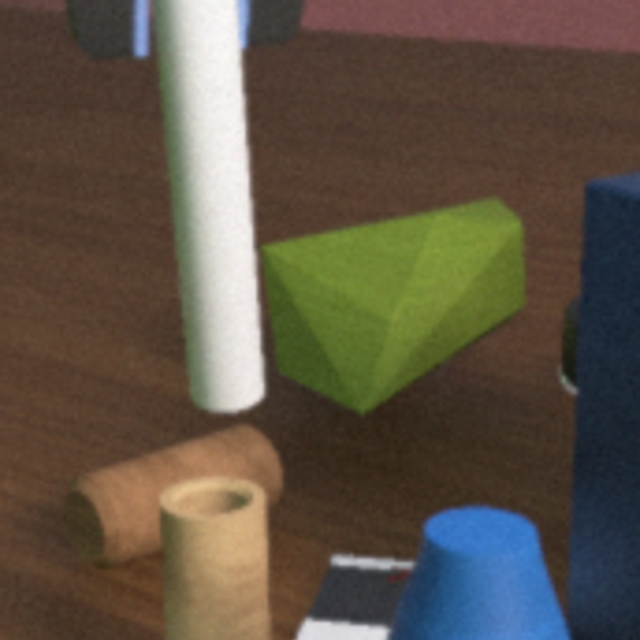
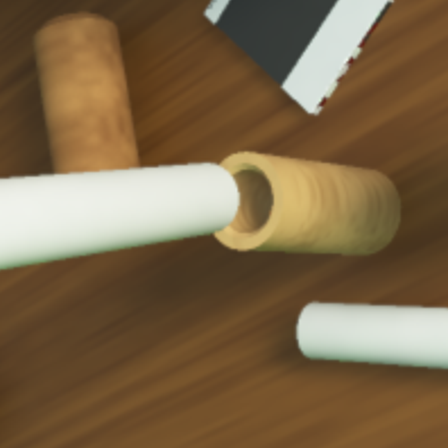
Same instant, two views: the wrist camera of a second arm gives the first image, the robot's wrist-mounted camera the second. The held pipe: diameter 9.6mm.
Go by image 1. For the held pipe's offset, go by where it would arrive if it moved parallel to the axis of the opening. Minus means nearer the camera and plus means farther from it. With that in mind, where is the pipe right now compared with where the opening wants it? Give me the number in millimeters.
-7 mm
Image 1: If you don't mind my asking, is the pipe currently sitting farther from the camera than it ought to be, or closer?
closer
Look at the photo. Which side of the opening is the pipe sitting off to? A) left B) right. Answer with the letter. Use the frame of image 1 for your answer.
B
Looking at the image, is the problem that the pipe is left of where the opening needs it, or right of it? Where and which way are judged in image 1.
It's right of it.
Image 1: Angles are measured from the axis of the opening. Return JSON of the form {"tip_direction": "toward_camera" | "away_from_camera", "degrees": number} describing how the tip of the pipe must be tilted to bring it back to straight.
{"tip_direction": "toward_camera", "degrees": 11}
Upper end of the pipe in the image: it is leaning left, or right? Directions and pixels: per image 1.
left
